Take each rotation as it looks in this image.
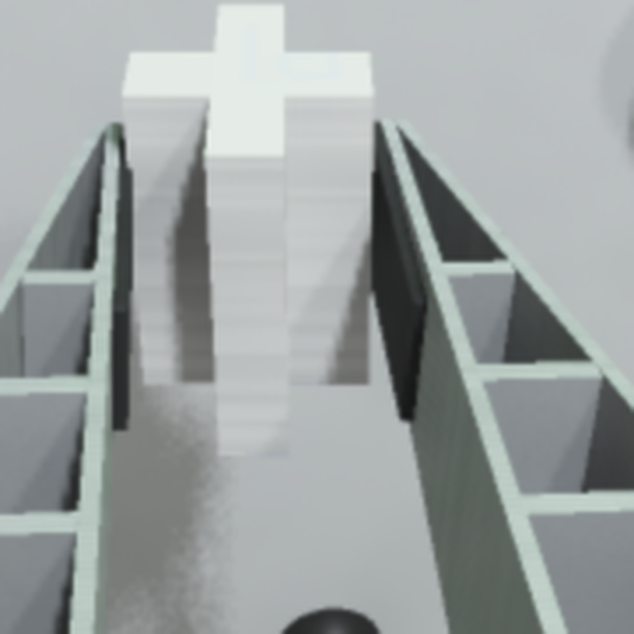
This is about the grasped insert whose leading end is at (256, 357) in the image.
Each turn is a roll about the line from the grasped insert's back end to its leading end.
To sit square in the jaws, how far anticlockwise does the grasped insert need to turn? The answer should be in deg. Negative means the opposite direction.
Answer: 5.5
